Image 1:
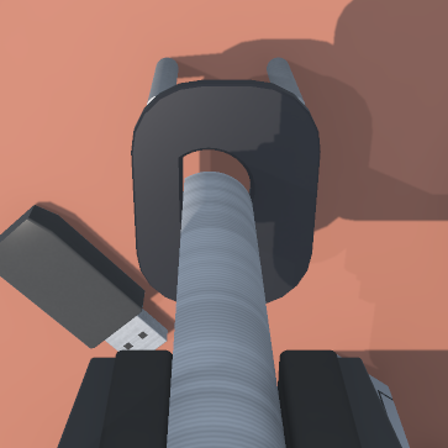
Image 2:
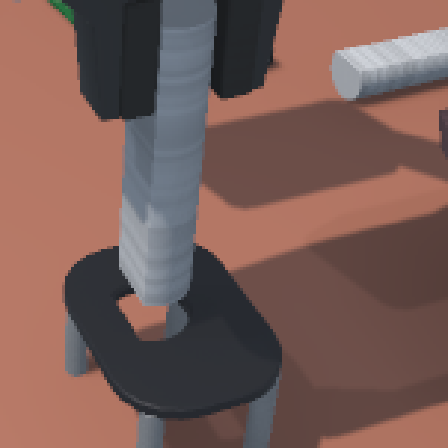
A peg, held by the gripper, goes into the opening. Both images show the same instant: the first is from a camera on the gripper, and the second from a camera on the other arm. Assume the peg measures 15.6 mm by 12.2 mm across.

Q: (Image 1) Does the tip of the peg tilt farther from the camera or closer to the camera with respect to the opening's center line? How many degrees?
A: 0.0°

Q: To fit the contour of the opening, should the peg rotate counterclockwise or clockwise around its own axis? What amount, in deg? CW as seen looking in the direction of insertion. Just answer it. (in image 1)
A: 0.0°
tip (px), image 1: (209, 210)
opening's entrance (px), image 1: (208, 190)
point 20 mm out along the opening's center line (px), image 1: (208, 246)
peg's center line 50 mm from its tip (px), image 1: (212, 428)
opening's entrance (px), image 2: (148, 309)
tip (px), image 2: (151, 279)
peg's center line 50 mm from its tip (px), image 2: (166, 64)
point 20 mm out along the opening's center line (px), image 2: (154, 233)
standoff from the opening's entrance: 8.0 mm
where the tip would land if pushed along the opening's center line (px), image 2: (149, 309)
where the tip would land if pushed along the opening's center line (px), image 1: (209, 190)
